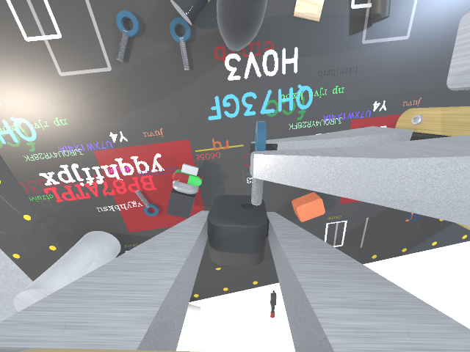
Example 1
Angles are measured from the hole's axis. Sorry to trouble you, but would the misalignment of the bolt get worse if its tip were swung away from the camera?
Yes
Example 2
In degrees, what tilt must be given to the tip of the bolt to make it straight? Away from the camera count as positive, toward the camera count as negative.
-9°
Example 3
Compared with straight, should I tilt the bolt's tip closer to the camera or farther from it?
Closer to the camera.
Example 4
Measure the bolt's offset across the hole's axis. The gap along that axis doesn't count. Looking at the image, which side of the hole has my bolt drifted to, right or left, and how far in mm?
Right, 5 mm
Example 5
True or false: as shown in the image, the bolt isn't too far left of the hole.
True
